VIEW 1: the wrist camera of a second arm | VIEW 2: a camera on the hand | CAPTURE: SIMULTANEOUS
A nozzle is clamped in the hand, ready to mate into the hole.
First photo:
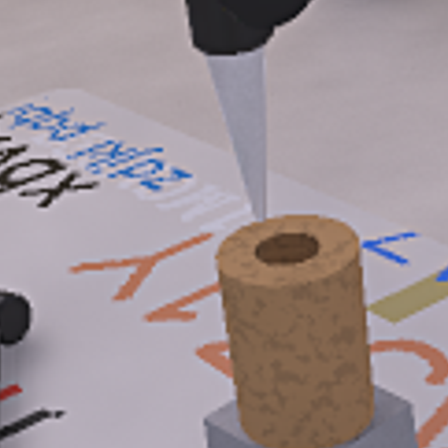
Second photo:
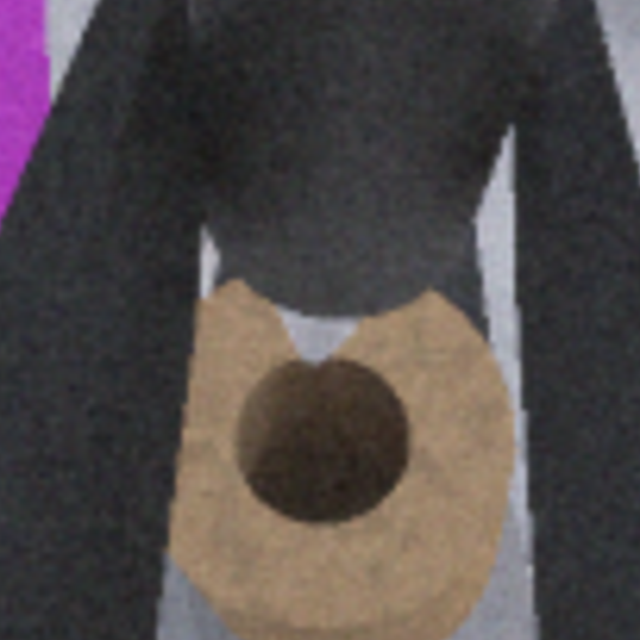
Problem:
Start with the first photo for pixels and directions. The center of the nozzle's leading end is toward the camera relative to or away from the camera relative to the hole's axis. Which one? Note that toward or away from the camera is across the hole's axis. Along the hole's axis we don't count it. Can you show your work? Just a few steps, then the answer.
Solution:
The first photo: tip at (261, 219), hole at (287, 248)
The second photo: tip at (314, 347), hole at (322, 439)
Let g be the gap along the axis, d the offset away from the first photo's camera, and s the offset to the right in the first photo
s ≈ -3.2 mm
In the first photo it looks 4.5 mm out along the axis: 0.88 g + 0.48 d = 4.5
In the second photo it looks 0.7 mm across the axis (right is positive): 0.78 d - 0.62 s = 0.7
Solving: g = 6.0 mm, d = -1.6 mm
Final answer: toward
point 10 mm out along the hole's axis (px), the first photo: (279, 185)
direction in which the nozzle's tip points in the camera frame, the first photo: [0.12, 0.92, 0.37]
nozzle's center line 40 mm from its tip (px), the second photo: (359, 50)
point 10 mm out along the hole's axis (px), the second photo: (311, 396)
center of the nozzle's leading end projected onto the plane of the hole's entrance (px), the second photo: (320, 375)
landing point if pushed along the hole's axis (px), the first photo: (265, 257)
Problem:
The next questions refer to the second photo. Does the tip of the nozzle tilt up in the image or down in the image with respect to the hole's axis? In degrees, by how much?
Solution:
up, 1°
